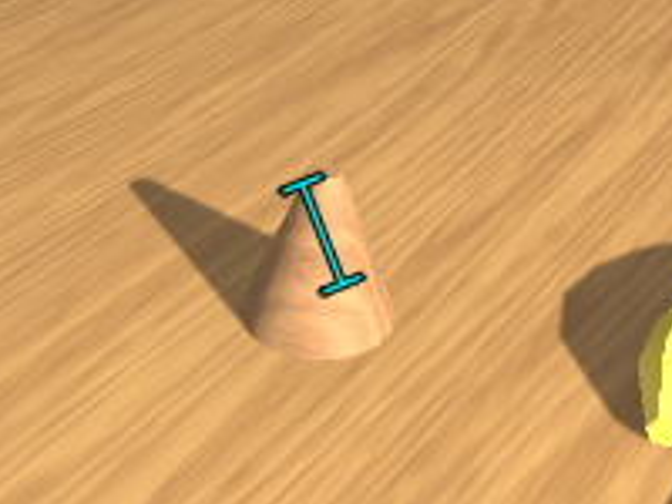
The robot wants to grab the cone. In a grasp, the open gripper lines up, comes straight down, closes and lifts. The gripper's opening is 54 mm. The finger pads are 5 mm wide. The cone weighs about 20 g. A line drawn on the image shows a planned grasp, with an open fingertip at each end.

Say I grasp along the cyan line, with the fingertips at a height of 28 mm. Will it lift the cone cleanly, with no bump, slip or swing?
Yes
